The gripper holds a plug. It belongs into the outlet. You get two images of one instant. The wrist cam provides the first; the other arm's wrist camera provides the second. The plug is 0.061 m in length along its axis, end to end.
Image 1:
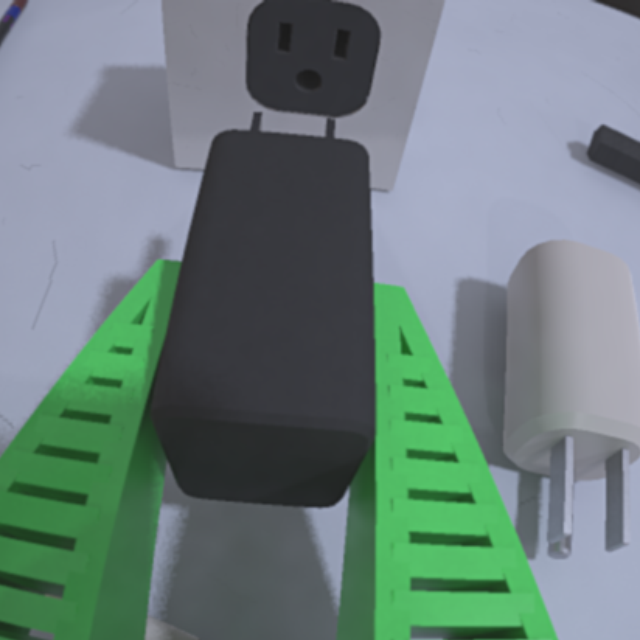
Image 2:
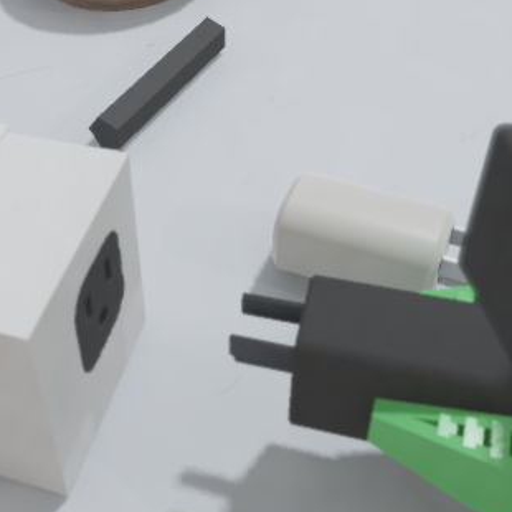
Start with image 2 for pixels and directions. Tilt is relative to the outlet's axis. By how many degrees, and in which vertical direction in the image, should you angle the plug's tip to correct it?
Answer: 2° up

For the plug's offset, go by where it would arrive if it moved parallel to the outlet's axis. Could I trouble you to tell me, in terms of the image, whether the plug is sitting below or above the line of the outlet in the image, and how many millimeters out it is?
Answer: Below, 1 mm

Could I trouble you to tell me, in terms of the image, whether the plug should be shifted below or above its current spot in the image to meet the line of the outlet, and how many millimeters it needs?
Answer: Above, 1 mm
